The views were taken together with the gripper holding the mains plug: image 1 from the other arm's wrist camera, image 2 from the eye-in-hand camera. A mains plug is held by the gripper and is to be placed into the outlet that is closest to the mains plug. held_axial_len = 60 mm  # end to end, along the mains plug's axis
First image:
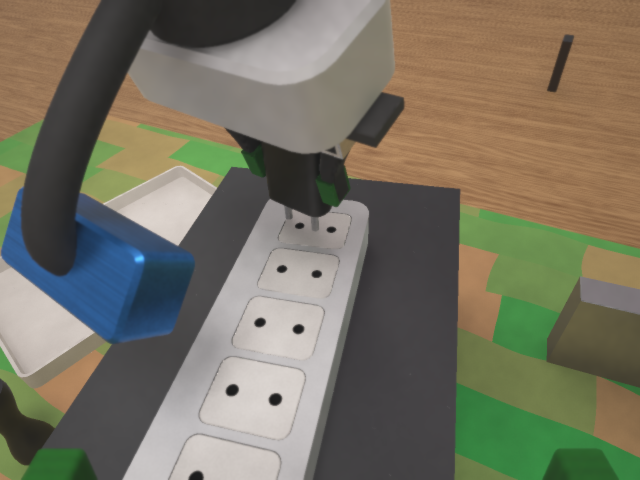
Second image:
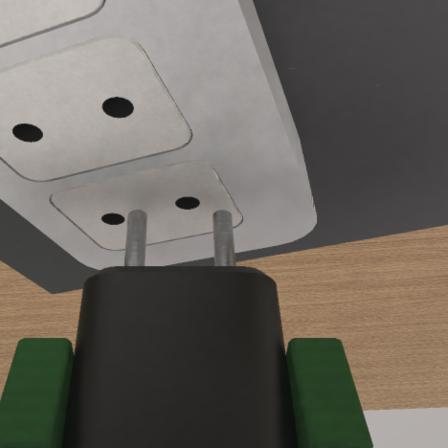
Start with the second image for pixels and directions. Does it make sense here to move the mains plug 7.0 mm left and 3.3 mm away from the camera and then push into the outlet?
No. Twist the mains plug 21.4° counterclockwise, as seen from its tail end. Then make that move, and slide it straight in.
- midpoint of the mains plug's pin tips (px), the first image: x=302, y=223
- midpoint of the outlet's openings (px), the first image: x=315, y=227
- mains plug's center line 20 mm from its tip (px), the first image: x=299, y=196
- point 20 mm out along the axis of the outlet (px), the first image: x=313, y=200
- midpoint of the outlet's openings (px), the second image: x=149, y=211
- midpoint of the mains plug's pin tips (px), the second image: x=179, y=213
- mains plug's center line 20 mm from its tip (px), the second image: x=179, y=302
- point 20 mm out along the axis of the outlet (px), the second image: x=146, y=297
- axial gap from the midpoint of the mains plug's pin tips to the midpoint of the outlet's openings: 2.4 mm
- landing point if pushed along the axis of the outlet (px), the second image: x=179, y=204
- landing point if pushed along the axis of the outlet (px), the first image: x=302, y=226

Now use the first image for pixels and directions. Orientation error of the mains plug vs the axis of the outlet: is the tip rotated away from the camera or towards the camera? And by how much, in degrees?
0.4° away
